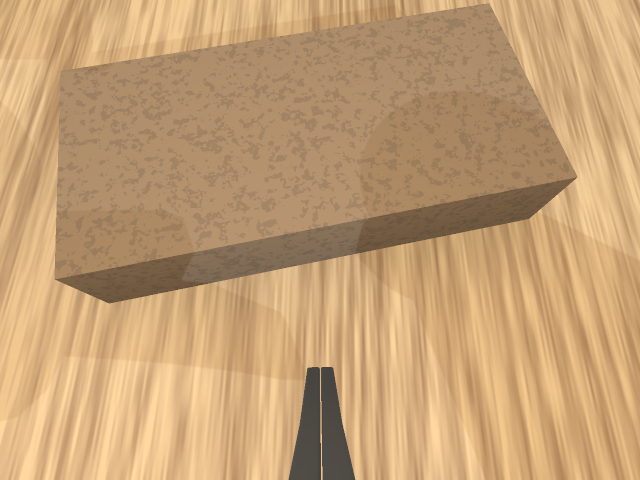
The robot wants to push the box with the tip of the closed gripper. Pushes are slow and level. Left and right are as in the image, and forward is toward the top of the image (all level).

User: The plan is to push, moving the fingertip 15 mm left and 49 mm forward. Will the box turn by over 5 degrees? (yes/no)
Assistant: yes

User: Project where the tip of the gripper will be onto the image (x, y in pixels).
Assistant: [257, 168]

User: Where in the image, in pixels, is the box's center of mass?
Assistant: [305, 148]
